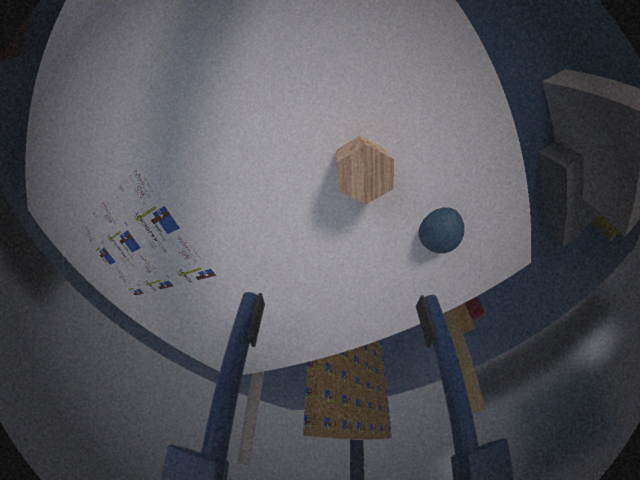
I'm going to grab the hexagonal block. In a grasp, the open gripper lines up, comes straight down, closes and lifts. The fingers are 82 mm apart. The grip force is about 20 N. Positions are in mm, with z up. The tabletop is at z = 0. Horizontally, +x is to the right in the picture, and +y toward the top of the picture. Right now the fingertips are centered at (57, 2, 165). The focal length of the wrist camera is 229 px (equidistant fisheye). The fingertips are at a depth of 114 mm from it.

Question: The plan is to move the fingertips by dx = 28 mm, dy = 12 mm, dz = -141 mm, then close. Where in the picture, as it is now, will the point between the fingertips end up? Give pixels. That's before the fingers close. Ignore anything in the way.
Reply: (364, 177)

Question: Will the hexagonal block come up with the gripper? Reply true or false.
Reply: true

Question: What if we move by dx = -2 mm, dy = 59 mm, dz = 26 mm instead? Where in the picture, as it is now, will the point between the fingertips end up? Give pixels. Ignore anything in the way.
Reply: (355, 239)

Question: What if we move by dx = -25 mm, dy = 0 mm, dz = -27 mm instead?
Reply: (299, 264)

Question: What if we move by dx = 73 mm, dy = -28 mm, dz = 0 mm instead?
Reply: (447, 323)

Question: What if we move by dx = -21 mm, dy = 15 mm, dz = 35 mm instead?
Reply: (292, 348)

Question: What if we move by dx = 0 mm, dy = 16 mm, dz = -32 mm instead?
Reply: (342, 239)

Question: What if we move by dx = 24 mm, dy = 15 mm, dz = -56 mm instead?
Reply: (376, 219)

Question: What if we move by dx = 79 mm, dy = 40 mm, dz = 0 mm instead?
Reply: (503, 242)

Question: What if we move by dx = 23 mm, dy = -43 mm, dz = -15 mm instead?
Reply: (370, 321)
